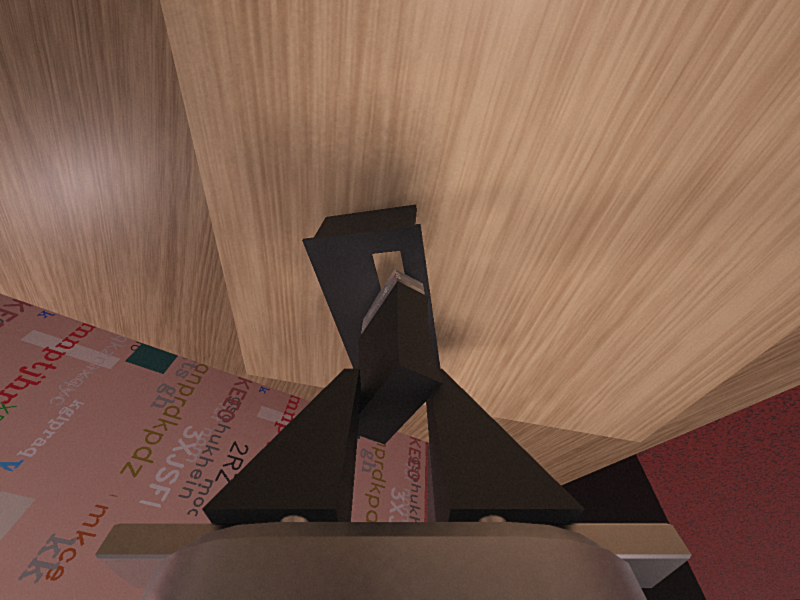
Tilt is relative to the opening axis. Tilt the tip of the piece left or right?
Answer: Right
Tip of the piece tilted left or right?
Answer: Left
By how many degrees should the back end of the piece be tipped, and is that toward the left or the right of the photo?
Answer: 4.5°, toward the left.
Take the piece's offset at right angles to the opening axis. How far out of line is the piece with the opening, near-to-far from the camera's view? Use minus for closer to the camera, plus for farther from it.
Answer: +2.3 mm
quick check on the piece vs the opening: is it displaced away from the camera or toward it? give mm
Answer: away from the camera, 2.3 mm
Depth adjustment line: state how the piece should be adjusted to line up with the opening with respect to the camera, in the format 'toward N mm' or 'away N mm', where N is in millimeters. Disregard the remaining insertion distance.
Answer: toward 2.3 mm
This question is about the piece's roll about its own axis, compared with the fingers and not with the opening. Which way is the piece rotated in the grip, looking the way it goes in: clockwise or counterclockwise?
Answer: clockwise
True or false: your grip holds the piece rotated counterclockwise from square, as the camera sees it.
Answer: False
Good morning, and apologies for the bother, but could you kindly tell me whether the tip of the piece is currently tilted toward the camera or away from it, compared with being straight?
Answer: Away
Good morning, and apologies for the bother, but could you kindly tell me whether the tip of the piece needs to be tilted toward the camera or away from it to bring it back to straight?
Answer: Toward
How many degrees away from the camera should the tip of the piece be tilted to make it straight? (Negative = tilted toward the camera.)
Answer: -7.1°
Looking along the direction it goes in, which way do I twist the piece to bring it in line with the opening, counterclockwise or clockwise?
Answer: Twist it 40.4° counterclockwise.
